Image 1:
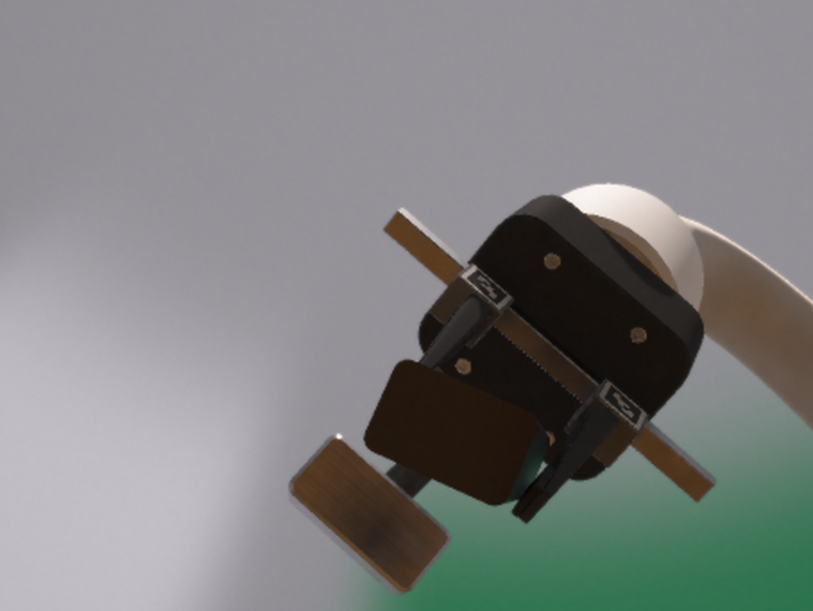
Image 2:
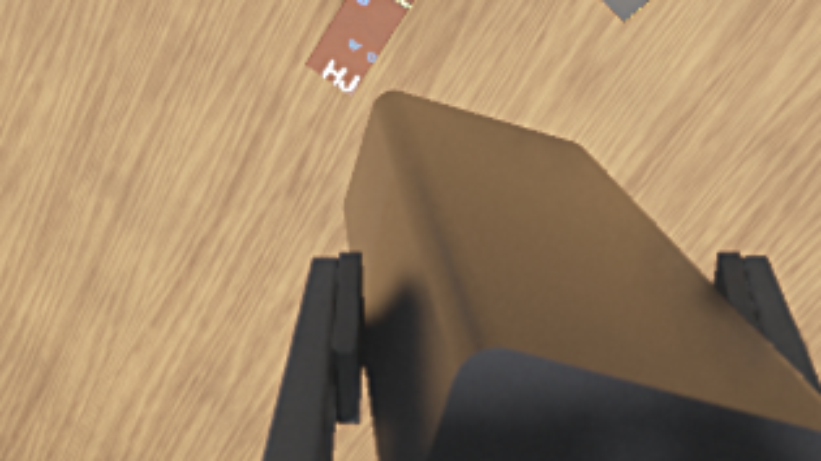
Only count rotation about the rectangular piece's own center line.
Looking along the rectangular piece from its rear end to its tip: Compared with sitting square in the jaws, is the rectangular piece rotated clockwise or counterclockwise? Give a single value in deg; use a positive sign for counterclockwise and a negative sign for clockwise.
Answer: -17

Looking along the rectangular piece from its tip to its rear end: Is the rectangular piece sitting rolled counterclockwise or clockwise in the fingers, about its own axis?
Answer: Counterclockwise

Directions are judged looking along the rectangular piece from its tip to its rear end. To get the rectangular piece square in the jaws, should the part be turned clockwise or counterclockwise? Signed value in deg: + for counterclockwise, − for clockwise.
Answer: -17
